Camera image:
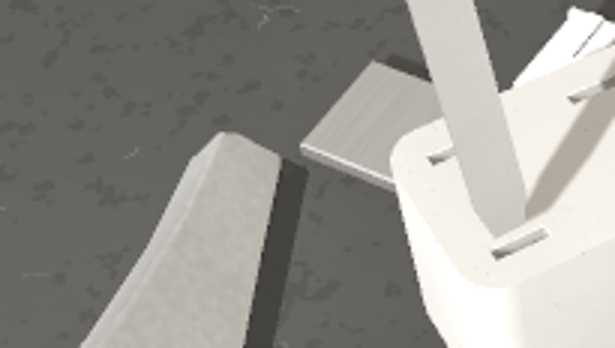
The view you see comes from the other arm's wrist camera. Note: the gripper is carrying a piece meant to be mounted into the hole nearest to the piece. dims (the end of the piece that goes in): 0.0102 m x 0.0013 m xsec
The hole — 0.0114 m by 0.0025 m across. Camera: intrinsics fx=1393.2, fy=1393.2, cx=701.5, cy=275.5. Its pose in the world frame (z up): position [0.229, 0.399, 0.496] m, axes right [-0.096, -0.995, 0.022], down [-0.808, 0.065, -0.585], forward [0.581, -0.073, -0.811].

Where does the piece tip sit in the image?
(509, 230)

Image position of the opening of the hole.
(520, 242)

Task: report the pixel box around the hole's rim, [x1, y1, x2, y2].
[490, 225, 550, 259]

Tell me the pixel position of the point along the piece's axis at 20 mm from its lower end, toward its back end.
(485, 152)

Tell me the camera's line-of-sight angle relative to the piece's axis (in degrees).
47

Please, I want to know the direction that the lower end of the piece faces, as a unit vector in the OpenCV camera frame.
[0.11, 0.67, 0.73]

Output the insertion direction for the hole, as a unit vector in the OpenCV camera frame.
[-0.02, 0.59, 0.81]

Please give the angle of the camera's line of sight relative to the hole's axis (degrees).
38

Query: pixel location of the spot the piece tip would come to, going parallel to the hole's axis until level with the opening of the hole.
(511, 244)

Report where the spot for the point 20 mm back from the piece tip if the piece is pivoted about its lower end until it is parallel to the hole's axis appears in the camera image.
(499, 161)

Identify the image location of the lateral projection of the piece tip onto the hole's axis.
(518, 228)

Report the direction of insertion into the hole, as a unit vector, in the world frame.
[0.00, 0.00, -1.00]

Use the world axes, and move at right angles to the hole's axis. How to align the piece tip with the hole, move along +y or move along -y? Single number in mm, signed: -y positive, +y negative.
+1.8

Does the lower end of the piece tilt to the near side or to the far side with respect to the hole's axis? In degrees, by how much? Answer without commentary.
8° to the near side

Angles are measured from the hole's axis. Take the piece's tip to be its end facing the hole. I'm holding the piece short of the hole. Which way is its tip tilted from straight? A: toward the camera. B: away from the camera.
A

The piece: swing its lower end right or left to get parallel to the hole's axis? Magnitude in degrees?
6° left

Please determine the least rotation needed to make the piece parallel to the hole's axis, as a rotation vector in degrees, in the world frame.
[7, -7, 0]

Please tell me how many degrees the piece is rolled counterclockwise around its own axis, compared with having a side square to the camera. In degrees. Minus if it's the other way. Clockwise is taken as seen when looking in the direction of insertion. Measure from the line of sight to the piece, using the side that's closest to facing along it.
+15

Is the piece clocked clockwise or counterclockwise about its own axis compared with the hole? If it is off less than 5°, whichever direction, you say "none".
none

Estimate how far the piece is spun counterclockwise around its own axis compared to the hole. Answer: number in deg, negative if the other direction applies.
0

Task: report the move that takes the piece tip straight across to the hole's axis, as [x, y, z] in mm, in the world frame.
[0.3, -1.8, 0.0]
